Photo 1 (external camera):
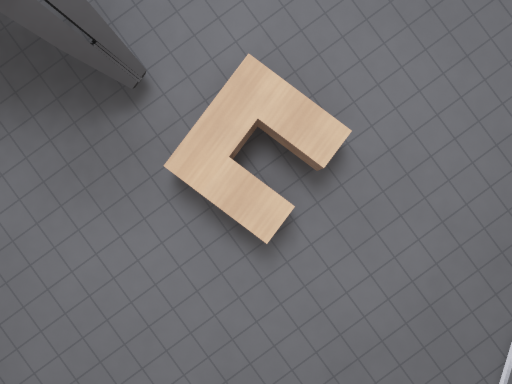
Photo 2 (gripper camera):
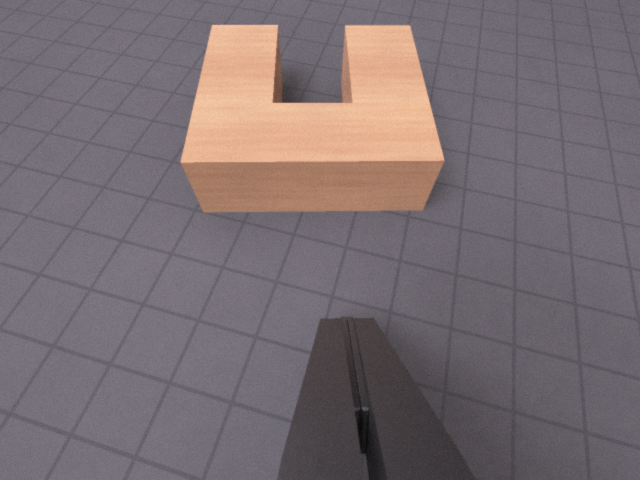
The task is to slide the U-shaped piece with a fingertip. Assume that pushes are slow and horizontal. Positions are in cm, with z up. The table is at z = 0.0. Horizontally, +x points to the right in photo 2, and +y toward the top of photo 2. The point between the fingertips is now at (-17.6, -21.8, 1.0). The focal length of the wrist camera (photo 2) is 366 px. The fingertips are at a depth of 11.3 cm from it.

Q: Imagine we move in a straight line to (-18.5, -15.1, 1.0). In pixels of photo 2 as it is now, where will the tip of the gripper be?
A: (315, 168)

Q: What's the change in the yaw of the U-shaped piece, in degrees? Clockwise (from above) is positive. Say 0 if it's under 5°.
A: 0

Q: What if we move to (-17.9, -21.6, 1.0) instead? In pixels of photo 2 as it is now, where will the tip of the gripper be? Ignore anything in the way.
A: (336, 329)

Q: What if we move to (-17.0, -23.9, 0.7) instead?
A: (365, 412)

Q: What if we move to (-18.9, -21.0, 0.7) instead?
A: (303, 312)
